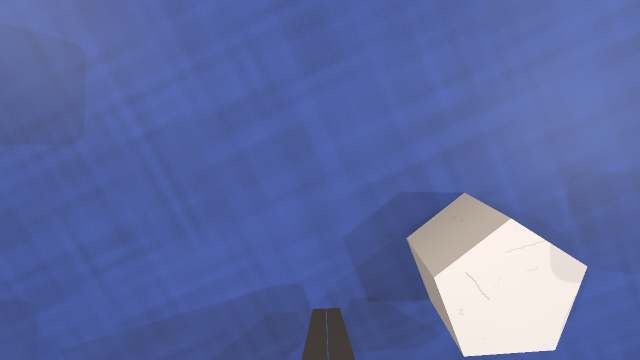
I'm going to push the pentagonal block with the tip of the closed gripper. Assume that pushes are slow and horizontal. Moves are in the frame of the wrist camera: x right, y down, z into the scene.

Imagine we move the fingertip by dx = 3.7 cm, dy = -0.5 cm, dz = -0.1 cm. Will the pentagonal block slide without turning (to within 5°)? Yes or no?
No
